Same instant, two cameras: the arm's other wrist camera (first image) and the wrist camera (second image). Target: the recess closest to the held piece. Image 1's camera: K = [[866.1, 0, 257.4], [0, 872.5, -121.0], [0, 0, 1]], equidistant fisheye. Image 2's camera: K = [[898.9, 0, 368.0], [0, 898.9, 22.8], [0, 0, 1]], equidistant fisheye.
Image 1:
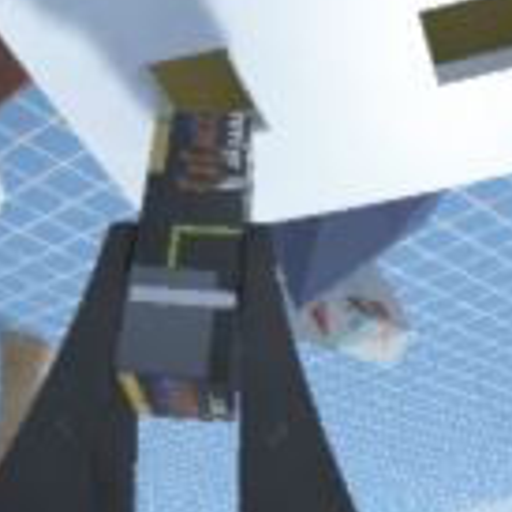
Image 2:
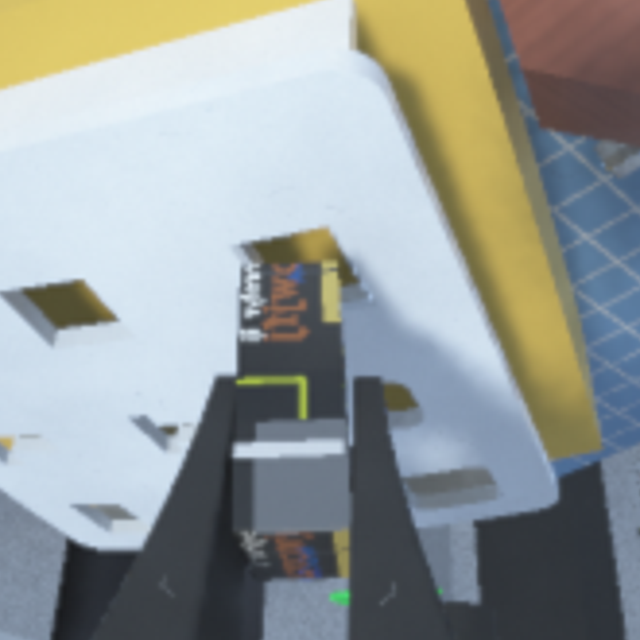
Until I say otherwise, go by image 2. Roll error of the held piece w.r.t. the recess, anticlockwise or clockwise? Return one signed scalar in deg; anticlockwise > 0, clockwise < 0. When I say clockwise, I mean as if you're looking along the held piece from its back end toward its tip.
-16.9
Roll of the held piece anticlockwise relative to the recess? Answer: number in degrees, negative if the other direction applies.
-16.9
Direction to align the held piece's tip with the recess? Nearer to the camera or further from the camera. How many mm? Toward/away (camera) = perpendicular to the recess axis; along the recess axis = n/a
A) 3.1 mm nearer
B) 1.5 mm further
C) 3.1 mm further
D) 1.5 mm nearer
C
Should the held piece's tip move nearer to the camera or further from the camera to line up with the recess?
Further
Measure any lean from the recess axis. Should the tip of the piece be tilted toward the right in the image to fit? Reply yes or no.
yes
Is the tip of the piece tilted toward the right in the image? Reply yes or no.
no
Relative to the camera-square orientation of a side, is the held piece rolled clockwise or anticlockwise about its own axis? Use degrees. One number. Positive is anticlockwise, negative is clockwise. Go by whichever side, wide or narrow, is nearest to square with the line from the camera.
4.7
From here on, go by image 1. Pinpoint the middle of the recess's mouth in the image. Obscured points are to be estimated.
[201, 101]
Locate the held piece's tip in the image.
[208, 147]
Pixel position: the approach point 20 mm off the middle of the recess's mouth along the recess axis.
[195, 208]
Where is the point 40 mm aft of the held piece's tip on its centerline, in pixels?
[179, 389]
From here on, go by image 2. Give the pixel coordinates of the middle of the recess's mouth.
[305, 277]
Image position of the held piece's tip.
[294, 300]
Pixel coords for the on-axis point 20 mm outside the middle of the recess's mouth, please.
[299, 384]
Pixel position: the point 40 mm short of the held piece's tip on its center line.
[298, 546]
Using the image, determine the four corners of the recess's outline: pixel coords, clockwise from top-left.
[237, 248], [327, 230], [369, 303], [286, 317]
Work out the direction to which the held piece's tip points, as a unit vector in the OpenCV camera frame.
[-0.06, -0.59, 0.81]
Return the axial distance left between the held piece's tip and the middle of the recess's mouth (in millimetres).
6.9 mm
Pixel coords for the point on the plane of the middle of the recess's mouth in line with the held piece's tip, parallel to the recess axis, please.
[296, 264]
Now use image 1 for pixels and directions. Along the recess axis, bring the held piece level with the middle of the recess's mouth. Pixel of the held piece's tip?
[209, 113]
